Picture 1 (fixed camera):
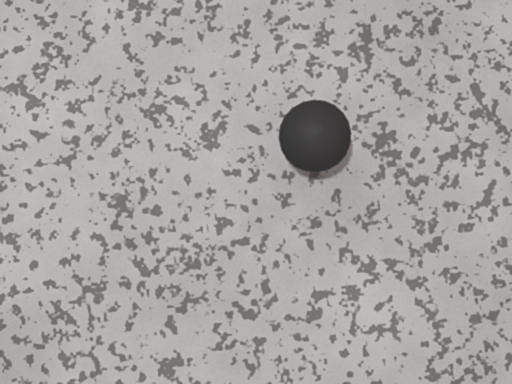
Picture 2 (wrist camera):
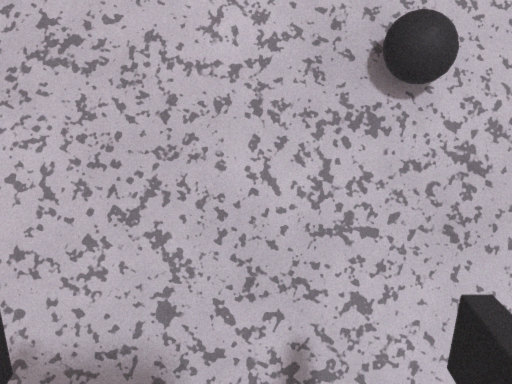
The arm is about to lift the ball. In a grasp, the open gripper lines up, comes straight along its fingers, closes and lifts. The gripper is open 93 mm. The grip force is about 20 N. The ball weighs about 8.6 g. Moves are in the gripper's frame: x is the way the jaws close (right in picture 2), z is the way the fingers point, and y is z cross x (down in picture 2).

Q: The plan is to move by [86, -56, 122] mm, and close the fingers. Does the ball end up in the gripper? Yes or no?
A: Yes
